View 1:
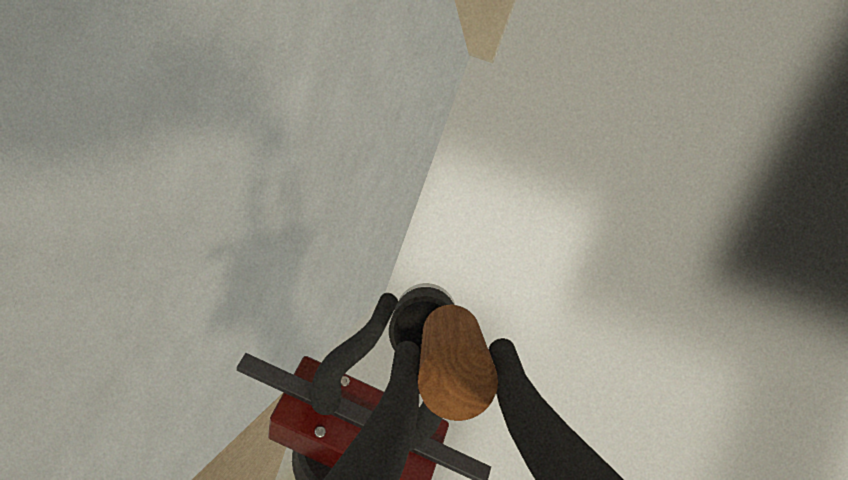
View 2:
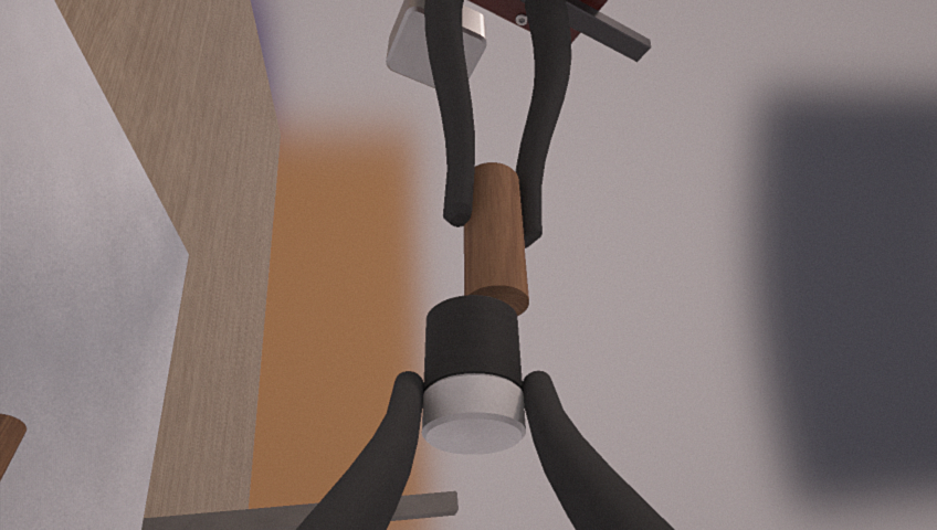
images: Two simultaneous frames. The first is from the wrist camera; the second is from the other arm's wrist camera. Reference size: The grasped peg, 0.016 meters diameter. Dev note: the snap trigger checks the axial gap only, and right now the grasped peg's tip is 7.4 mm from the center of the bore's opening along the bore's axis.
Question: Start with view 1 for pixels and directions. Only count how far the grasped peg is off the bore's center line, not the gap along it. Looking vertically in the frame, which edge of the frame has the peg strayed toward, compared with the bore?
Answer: The top edge
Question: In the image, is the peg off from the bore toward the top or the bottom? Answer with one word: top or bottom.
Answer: top
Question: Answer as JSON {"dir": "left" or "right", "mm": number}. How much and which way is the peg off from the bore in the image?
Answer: {"dir": "right", "mm": 7.7}
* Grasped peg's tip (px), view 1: [451, 333]
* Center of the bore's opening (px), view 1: [424, 332]
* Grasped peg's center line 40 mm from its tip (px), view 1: [457, 379]
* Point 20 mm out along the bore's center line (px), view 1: [422, 350]
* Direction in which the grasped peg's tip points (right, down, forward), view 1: [0.02, -0.06, 1.00]
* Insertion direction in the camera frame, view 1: [0.02, -0.06, 1.00]
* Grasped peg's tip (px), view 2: [496, 304]
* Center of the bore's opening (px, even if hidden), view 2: [471, 319]
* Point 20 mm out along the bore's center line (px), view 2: [470, 252]
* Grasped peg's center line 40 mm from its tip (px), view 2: [491, 187]
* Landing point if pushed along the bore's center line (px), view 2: [498, 330]
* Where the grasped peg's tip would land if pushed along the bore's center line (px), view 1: [450, 327]
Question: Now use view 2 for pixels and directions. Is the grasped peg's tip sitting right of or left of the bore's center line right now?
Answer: Right
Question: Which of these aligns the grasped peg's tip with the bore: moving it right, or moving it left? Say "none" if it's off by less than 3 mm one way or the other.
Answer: Left
